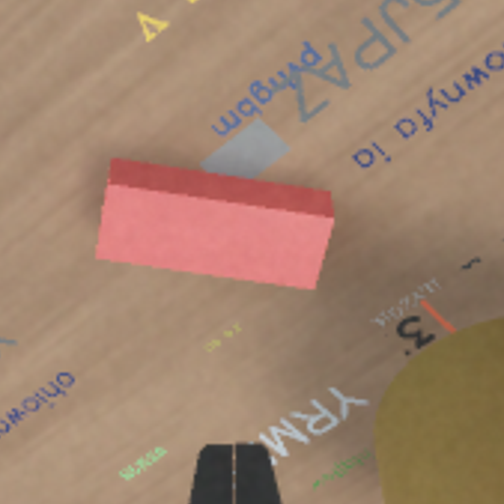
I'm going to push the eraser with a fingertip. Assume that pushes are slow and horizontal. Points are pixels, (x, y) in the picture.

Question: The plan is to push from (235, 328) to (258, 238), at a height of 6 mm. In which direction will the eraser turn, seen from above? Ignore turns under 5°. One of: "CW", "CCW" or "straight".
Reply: CCW
